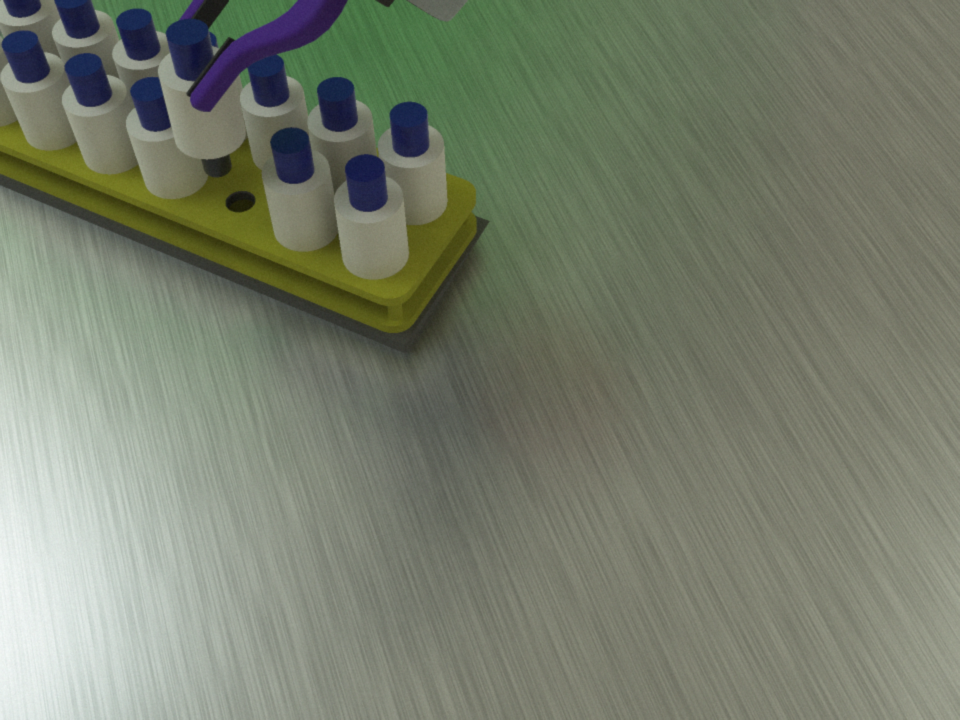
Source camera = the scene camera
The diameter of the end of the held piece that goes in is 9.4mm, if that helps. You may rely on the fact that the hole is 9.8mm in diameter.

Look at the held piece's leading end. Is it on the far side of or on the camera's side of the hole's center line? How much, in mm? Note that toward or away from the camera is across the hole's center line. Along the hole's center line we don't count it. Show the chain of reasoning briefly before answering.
Tip at x=217, y=168, hole at x=240, y=201
Gap along the axis ≈ 23.2 mm
Pushed straight in, it lands at x=230, y=215
Its miss has a component of 11.9 px towards the camera
Scale that way ≈ 1.99 px/mm
Offset = 11.9 / 1.99 = 6.0 mm
So: camera's side, 6.0 mm
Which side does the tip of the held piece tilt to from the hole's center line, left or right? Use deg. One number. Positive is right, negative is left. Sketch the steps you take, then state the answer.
Tip at x=217, y=168
50 mm back along its center line: x=190, y=46
If it were straight, that would be at x=185, y=46
The difference has a component of 5.3 px right
At about 3.37 px/mm, that's 5.3 / 3.37 = 1.6 mm
Its tail end leans asin(1.6 / 50) = 2° that way, so its tip points left
So: -2
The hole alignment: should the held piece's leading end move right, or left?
right
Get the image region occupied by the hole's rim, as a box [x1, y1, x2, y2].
[226, 191, 254, 211]
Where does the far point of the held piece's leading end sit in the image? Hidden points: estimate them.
x=215, y=159
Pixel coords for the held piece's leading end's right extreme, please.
x=231, y=165
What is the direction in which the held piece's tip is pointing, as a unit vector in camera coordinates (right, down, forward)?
[-0.03, 0.59, 0.81]
